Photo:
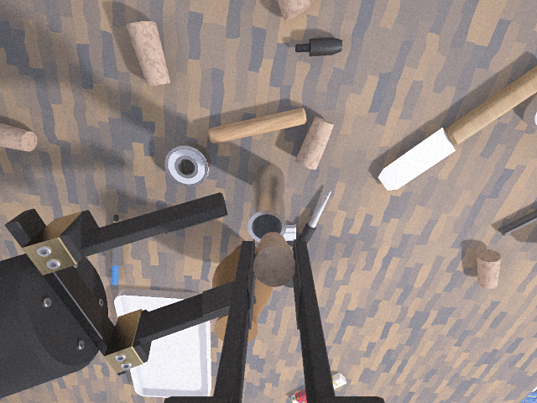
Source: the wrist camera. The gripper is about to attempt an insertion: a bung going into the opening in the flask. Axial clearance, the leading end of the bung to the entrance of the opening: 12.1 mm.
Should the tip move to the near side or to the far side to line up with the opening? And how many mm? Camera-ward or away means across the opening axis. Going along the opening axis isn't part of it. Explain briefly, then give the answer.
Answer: Tip at (273, 245), opening at (266, 227)
Gap along the axis ≈ 12.1 mm
Pushed straight in, it lands at (273, 235)
Its miss has a component of 7.3 px to the far side
Scale that way ≈ 1.28 px/mm
Offset = 7.3 / 1.28 = 5.7 mm
Final answer: 5.7 mm to the near side
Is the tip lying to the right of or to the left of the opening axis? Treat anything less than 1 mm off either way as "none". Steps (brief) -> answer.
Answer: Tip at (273, 245), opening at (266, 227)
Gap along the axis ≈ 12.1 mm
Pushed straight in, it lands at (273, 235)
Its miss has a component of 6.4 px right
Scale that way ≈ 1.5 px/mm
Offset = 6.4 / 1.5 = 4.3 mm
Final answer: Right
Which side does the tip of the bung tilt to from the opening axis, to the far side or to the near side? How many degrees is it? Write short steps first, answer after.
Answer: If it were straight, the bung would be seen about 35° from end-on
It's seen about 15° from end-on
Its back end leans 35 - 15 = 20° to the near side, so its tip points to the far side
Final answer: 20° to the far side
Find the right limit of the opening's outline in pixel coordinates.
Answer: (282, 227)
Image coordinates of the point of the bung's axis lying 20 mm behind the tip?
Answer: (273, 254)
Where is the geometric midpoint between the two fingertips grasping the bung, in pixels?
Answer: (274, 257)
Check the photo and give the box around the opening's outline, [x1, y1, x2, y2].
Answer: [251, 214, 281, 240]
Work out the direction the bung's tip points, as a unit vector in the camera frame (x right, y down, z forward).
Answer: [-0.02, -0.11, 0.99]
